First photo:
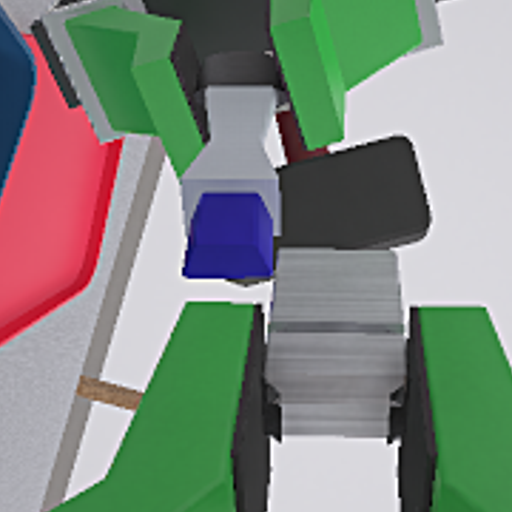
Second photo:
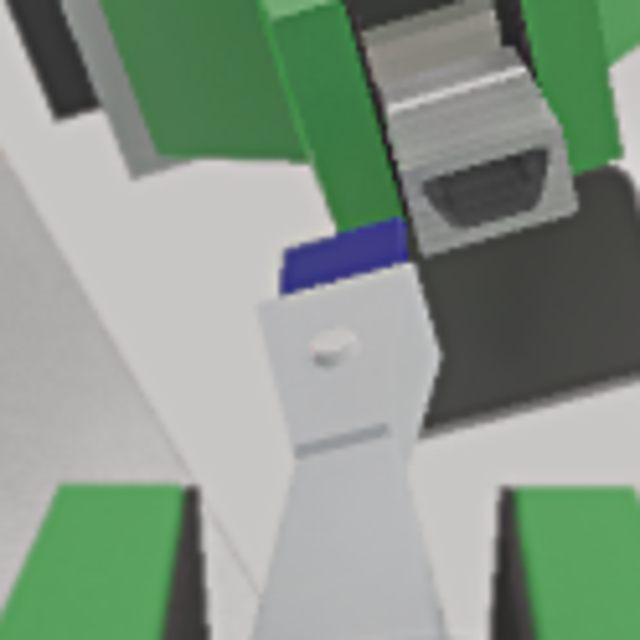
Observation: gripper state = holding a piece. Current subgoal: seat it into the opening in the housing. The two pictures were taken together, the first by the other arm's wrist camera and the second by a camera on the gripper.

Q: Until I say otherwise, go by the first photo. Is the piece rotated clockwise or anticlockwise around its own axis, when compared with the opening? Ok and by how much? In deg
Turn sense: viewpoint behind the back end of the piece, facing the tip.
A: anticlockwise, 1°
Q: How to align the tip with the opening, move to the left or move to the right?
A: right
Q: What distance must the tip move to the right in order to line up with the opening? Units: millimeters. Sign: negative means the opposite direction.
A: +12
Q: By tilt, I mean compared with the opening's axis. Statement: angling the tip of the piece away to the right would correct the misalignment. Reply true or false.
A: false
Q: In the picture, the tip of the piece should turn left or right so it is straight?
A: left
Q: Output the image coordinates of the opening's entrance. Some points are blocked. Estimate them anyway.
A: [337, 278]
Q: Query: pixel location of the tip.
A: [226, 261]
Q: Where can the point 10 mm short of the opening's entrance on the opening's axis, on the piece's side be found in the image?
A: [337, 236]
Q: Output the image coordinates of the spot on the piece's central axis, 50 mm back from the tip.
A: [240, 105]
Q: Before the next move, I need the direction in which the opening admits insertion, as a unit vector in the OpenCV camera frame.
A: [0.02, 0.58, -0.82]
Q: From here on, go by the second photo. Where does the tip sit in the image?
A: [349, 256]
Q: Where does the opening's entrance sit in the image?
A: [490, 192]
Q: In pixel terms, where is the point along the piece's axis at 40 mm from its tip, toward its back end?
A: [348, 540]
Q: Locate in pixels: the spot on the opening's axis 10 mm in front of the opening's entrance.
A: [509, 240]
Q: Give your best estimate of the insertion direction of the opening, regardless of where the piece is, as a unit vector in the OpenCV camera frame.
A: [-0.11, -0.58, 0.81]
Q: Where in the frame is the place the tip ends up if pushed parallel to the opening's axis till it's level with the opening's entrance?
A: [348, 253]
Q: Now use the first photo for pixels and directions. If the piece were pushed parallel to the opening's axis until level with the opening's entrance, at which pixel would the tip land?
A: [226, 263]
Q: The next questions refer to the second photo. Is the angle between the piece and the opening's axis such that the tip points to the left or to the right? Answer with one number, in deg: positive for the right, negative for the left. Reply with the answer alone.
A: +4
